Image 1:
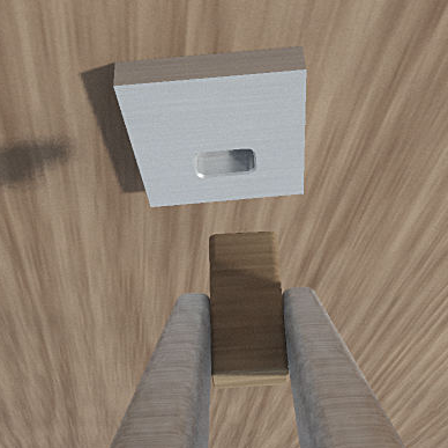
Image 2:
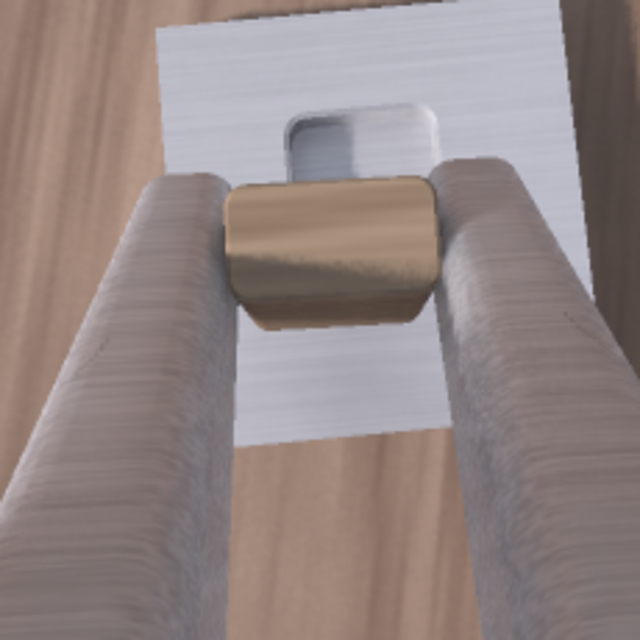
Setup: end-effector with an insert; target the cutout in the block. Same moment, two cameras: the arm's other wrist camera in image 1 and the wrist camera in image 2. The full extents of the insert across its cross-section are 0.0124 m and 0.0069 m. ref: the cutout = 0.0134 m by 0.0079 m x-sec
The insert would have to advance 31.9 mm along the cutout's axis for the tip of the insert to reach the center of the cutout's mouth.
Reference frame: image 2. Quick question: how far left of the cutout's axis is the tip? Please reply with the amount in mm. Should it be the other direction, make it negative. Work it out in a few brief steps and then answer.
Tip at (335,280), cutout at (362,153)
Gap along the axis ≈ 31.9 mm
Pushed straight in, it lands at (344,310)
Its miss has a component of 18.3 px left
Scale that way ≈ 10.87 px/mm
Offset = 18.3 / 10.87 = 1.7 mm
So: 1.7
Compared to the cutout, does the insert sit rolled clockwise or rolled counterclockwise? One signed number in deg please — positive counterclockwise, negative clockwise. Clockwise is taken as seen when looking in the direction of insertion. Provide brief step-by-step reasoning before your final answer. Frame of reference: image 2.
Across its tip, its midline runs from (250,284) to (420,275)
Matched to the cutout, that would run from (250,287) to (419,272)
So it's rolled about 2° clockwise
So: -2
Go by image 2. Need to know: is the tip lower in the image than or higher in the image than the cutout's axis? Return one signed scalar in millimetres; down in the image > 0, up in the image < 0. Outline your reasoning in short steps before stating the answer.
Tip at (335,280), cutout at (362,153)
Gap along the axis ≈ 31.9 mm
Pushed straight in, it lands at (344,310)
Its miss has a component of 156.5 px down in the image
Scale that way ≈ 10.84 px/mm
Offset = 156.5 / 10.84 = 14.4 mm
So: 14.4
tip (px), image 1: (243,242)
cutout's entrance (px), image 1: (225,163)
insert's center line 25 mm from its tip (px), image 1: (249,368)
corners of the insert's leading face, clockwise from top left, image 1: (208,233), (276,230), (276,250), (211,254)
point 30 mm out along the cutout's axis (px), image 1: (232,274)
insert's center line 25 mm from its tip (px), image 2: (333,241)
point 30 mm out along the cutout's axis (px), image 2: (359,91)
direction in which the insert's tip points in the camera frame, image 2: [-0.02, 0.20, 0.98]
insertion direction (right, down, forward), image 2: [0.00, 0.19, 0.98]
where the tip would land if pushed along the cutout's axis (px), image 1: (233,117)
